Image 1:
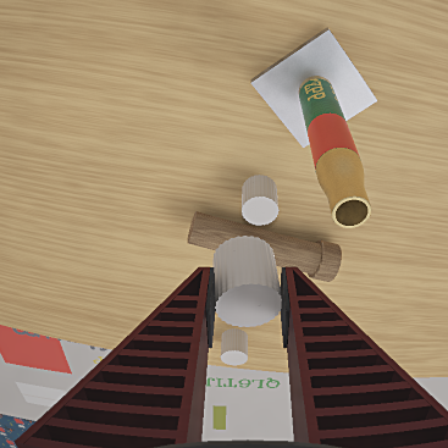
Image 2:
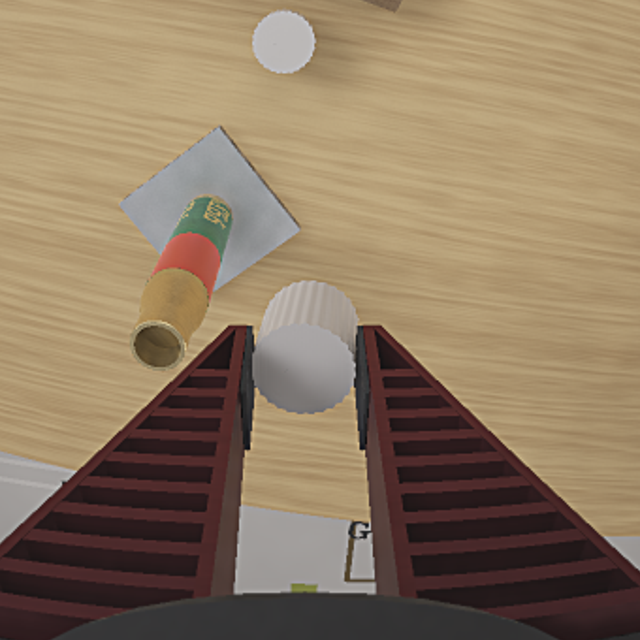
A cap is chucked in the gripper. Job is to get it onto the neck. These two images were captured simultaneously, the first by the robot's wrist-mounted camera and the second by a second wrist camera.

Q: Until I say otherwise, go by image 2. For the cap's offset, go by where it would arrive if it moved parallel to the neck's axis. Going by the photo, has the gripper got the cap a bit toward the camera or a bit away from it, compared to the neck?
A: A bit toward the camera, 18 mm.

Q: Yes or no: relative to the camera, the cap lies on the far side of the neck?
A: No

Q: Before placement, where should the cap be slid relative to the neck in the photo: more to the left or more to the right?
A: It should be slid more to the left.

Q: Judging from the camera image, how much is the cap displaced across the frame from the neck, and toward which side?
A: 31 mm toward the right

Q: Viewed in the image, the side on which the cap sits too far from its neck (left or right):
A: Right

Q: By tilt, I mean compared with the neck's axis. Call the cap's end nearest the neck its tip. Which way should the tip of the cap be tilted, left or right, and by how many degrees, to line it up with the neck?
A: Left, 5 degrees
